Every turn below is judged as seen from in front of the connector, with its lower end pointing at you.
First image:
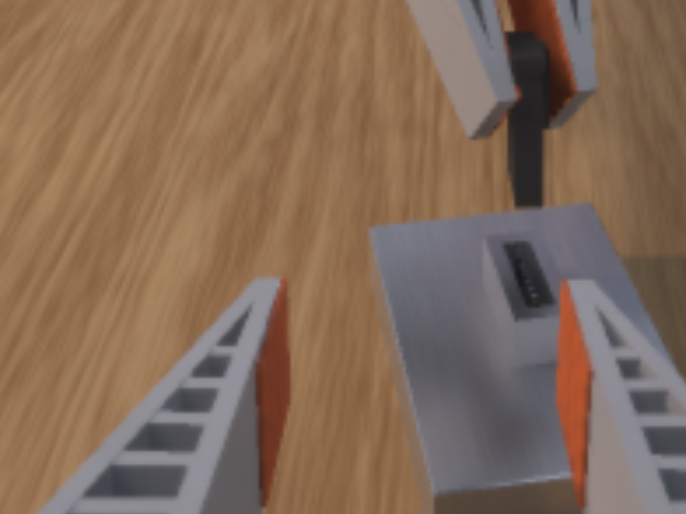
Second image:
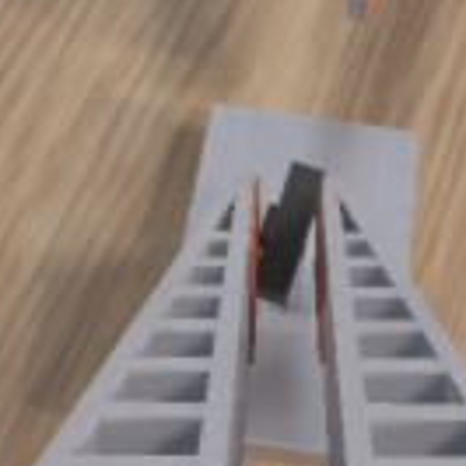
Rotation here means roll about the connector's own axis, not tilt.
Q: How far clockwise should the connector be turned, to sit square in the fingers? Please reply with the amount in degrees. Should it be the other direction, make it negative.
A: 18

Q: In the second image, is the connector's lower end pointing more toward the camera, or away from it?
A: Away
